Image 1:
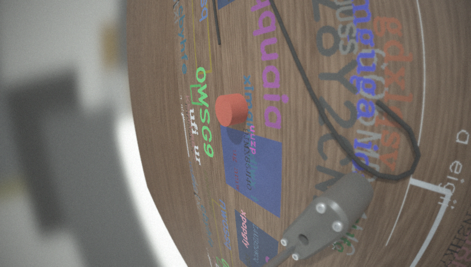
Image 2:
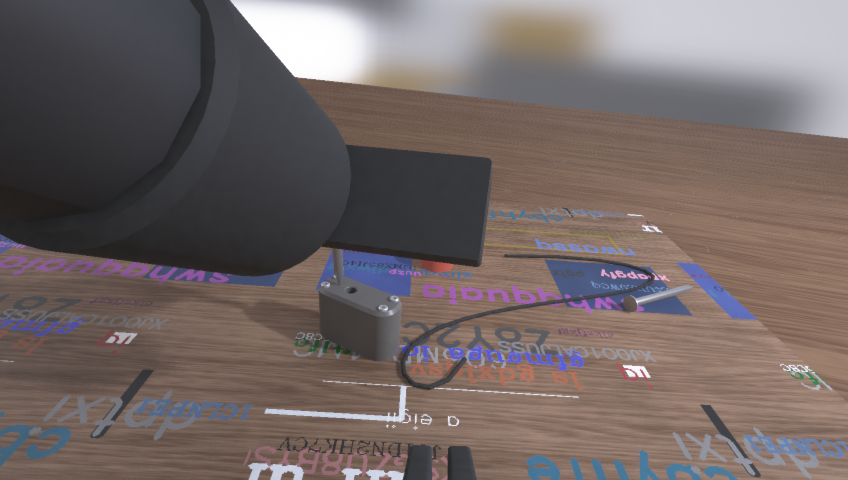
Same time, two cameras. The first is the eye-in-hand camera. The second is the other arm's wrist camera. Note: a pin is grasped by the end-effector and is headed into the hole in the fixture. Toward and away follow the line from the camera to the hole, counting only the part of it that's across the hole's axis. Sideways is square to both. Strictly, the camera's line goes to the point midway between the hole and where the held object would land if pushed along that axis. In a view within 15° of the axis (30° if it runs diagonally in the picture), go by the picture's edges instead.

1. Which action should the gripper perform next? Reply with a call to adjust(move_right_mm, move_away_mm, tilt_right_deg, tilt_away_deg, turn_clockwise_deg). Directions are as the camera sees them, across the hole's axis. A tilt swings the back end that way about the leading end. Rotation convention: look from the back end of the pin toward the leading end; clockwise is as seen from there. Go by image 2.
adjust(6.1, -4.9, 3, 1, 0)
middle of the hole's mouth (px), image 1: (302, 239)
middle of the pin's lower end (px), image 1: (295, 245)
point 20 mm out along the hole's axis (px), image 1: (273, 262)
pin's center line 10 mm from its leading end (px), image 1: (282, 256)
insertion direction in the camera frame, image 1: [0.82, -0.21, 0.54]
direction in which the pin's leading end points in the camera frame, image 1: [0.79, -0.26, 0.55]
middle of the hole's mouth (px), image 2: (351, 289)
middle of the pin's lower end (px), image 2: (339, 284)
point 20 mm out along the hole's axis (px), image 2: (351, 257)
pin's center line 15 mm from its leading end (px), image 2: (338, 261)
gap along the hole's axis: 0.0002 m
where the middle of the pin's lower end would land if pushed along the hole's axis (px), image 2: (339, 285)
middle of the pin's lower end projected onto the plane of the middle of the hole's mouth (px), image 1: (295, 245)
